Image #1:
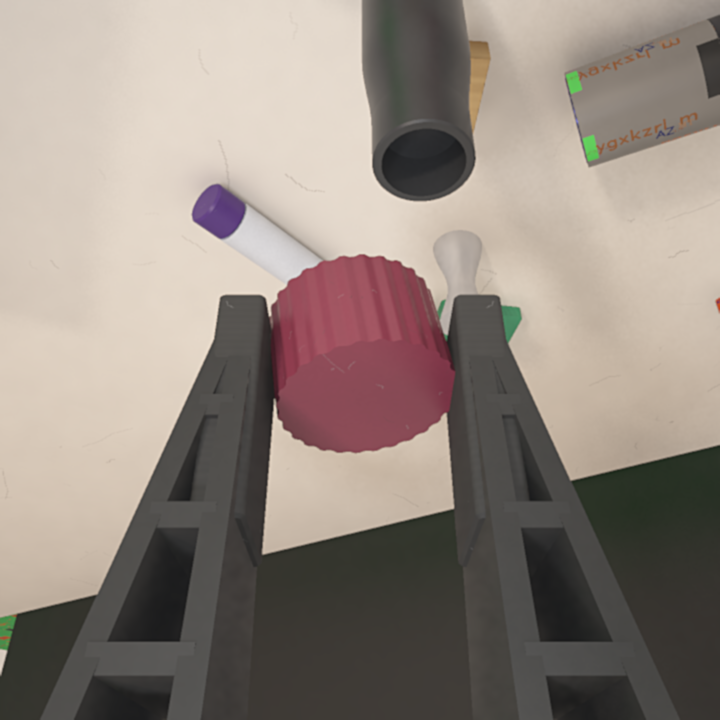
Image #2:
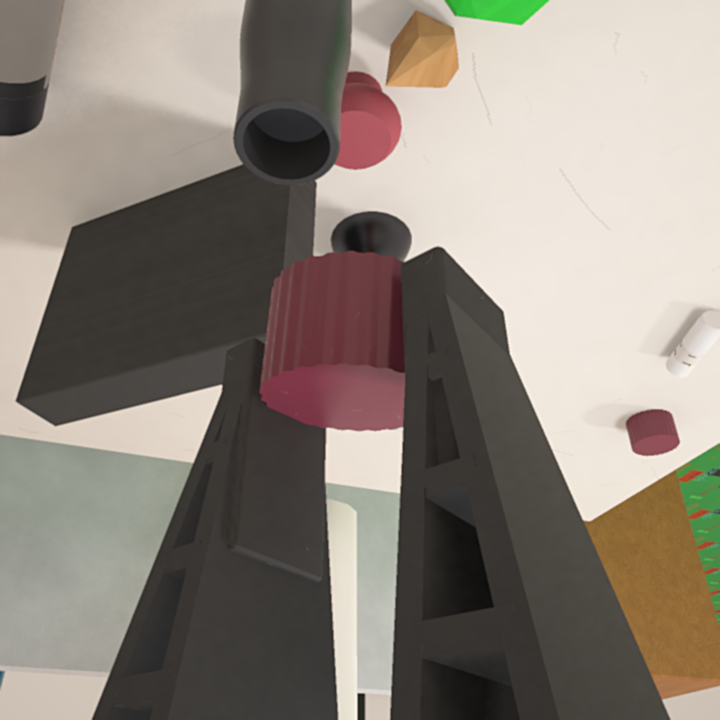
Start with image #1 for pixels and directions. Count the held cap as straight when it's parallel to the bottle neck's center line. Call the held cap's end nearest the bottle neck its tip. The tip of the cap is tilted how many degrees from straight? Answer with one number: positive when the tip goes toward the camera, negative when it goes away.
-6°
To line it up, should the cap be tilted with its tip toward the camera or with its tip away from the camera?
Tilt it 6° with its tip toward the camera.
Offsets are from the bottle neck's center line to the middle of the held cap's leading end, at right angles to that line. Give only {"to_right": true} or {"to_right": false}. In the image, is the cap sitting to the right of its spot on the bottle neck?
{"to_right": false}
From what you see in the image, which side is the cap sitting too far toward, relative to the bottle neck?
The left
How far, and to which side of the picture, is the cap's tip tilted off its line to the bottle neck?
9° to the left
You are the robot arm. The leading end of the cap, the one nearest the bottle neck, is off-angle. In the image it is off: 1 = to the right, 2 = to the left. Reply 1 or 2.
2
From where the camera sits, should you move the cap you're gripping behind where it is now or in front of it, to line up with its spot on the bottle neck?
Behind
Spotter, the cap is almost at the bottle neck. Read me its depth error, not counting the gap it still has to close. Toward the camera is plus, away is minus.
+5.9 mm
